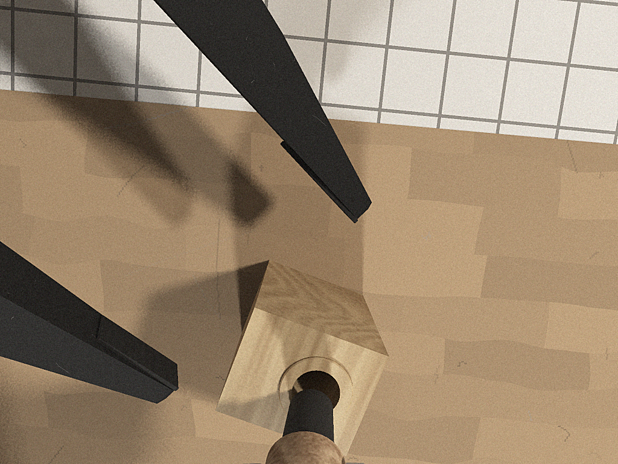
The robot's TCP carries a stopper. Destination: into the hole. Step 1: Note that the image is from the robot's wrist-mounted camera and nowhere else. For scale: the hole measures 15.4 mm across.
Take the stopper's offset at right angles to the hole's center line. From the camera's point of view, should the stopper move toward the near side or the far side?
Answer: Toward the near side.
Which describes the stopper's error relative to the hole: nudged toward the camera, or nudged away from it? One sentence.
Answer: It's nudged away from the camera.
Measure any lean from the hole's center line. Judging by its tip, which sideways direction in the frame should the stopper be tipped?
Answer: Left
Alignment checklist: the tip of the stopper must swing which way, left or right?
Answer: left
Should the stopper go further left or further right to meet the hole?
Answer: right
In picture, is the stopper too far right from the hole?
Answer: No
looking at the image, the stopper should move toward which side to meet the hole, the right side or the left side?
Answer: the right side
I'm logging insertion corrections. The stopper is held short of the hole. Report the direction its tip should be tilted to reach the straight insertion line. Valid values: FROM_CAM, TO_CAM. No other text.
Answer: FROM_CAM
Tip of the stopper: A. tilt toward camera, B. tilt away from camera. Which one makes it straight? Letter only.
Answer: B
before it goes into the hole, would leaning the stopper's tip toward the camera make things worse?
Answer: yes
